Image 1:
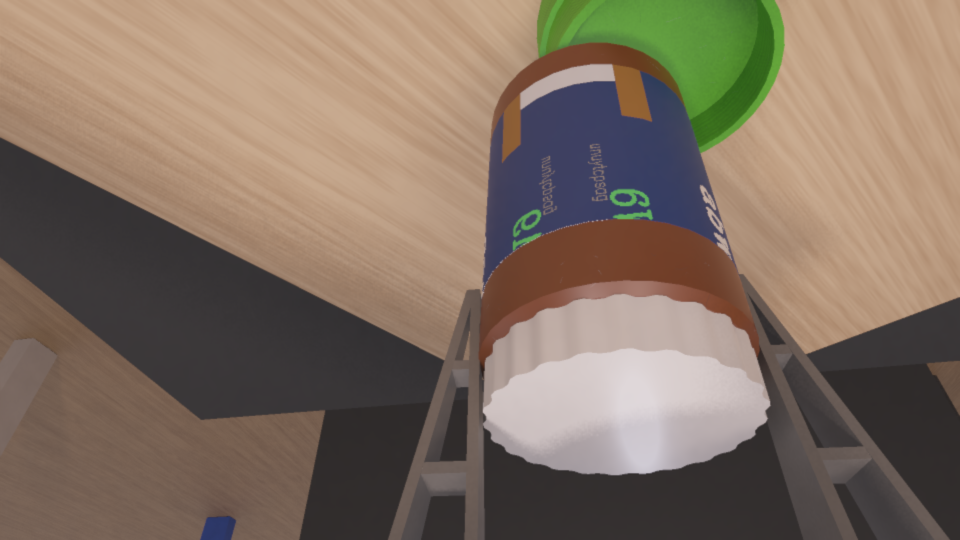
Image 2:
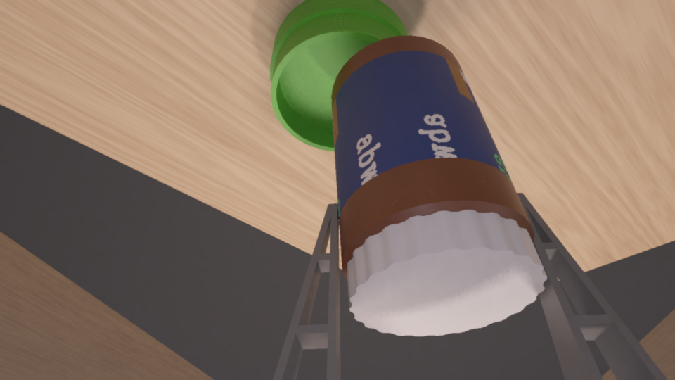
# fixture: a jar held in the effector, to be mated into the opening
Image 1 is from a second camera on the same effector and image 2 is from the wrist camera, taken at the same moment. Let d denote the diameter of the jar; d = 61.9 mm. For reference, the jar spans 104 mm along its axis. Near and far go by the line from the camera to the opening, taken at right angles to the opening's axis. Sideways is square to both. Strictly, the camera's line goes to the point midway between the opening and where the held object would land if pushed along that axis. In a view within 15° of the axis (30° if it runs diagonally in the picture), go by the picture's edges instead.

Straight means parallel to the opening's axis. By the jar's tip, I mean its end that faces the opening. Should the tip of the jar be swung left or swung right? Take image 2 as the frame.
It should be swung right.
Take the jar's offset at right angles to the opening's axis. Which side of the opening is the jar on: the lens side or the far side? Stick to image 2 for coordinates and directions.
the lens side
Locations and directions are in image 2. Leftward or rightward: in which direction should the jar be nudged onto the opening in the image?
Leftward
